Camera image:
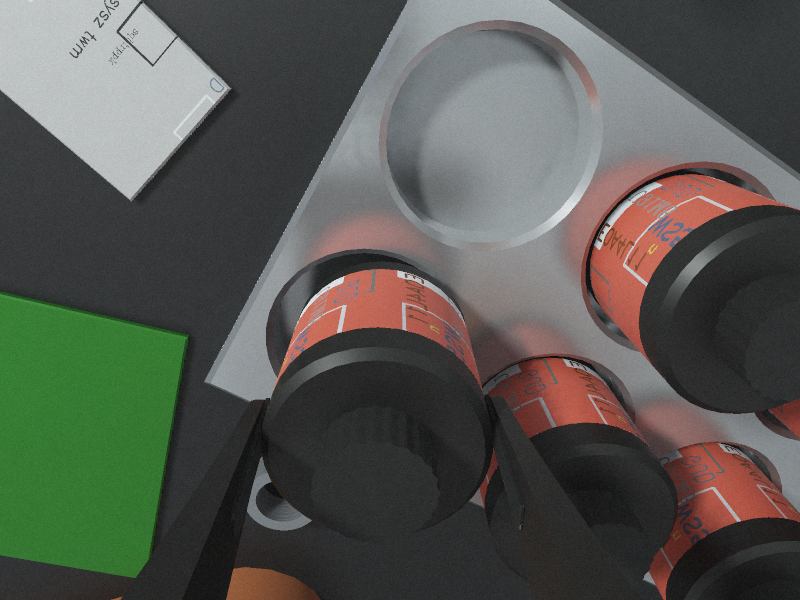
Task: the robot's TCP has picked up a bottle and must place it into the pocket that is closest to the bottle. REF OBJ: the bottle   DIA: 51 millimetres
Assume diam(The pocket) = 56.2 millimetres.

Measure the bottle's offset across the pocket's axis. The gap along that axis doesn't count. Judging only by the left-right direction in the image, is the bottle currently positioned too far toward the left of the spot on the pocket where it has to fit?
No
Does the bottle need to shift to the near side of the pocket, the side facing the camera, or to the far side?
far
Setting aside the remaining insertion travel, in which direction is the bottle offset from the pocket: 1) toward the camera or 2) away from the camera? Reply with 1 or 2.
1
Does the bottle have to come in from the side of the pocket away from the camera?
No
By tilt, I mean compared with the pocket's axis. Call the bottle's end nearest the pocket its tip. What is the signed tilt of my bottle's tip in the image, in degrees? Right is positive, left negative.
2°
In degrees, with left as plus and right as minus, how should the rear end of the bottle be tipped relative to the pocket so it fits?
-2°
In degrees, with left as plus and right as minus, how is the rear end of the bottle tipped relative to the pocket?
+2°
